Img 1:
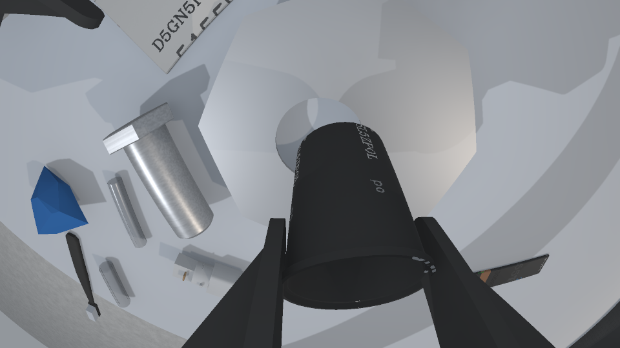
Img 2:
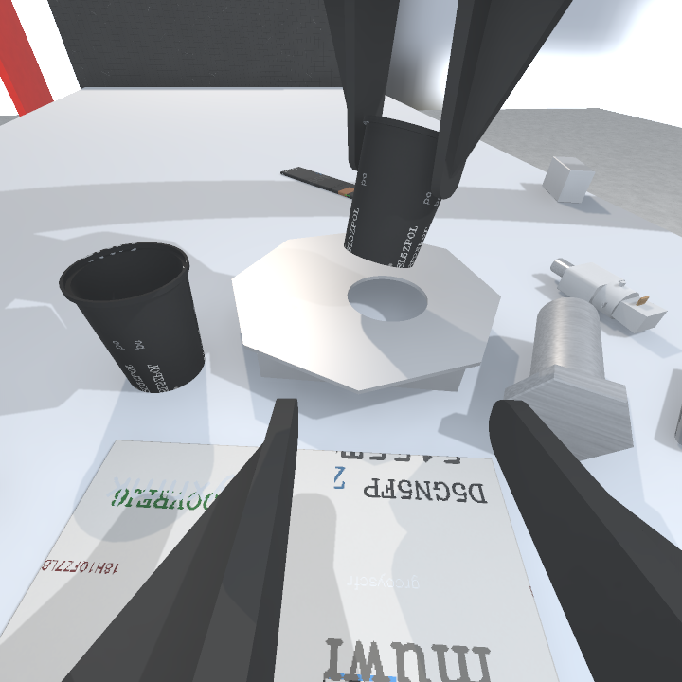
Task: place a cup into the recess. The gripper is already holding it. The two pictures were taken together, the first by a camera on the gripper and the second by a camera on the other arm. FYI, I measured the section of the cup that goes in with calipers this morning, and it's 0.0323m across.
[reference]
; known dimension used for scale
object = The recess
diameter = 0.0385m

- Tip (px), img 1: [341, 157]
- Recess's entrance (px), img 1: [320, 141]
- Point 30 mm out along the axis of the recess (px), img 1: [324, 174]
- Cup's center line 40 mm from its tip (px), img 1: [354, 258]
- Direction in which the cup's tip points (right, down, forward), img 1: [-0.02, -0.74, 0.68]
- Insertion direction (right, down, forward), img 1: [-0.02, -0.47, 0.88]
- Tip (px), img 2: [378, 254]
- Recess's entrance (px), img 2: [387, 296]
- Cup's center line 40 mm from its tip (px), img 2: [408, 158]
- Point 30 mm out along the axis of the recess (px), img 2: [395, 238]
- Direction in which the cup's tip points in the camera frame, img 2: [-0.25, 0.86, 0.44]
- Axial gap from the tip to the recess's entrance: 20.1 mm
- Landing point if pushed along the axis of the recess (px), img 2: [374, 292]
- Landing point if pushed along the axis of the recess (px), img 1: [335, 137]

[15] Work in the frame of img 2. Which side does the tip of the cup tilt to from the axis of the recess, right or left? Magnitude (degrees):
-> Left, 11°

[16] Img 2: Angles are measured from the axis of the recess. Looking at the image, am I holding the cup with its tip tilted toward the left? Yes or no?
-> Yes

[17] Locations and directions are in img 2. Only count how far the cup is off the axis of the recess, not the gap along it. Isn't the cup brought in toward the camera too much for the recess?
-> No

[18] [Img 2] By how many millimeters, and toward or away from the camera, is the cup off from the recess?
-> 2.6 mm away from the camera.

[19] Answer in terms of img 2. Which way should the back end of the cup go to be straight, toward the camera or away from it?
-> Toward the camera, by 16°.

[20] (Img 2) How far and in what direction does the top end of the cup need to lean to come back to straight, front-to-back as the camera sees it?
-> 16° toward the camera

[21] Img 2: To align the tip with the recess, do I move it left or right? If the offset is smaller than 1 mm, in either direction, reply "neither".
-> Right

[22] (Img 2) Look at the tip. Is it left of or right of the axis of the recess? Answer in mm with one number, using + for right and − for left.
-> -6.4

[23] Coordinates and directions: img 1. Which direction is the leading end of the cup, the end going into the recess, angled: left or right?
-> right

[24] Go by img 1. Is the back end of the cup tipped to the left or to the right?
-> left

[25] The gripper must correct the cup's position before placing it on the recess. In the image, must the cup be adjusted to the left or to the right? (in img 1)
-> To the left

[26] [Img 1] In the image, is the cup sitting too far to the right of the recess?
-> Yes
